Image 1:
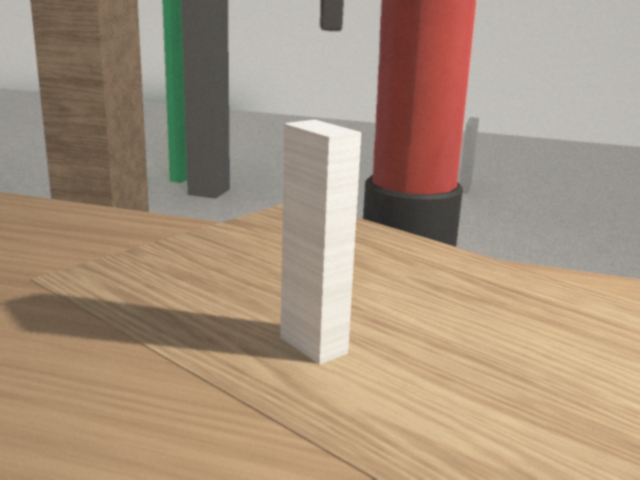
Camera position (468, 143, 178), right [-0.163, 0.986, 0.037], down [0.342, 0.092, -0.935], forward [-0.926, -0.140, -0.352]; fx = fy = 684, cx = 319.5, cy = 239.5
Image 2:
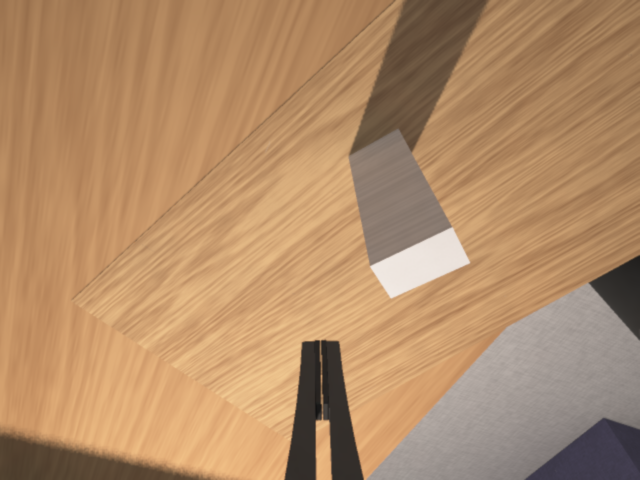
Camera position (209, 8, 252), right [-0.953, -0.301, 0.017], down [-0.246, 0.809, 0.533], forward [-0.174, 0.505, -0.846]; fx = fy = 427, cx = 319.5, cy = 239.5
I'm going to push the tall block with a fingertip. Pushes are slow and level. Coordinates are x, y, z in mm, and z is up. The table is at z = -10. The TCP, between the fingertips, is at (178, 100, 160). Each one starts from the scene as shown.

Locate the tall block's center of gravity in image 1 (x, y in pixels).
(317, 242)

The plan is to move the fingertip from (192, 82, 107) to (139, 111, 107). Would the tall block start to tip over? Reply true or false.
true

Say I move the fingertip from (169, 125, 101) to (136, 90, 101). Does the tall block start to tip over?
Yes.

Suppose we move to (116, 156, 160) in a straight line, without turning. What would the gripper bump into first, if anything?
Nothing

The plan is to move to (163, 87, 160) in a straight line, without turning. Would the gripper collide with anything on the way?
No
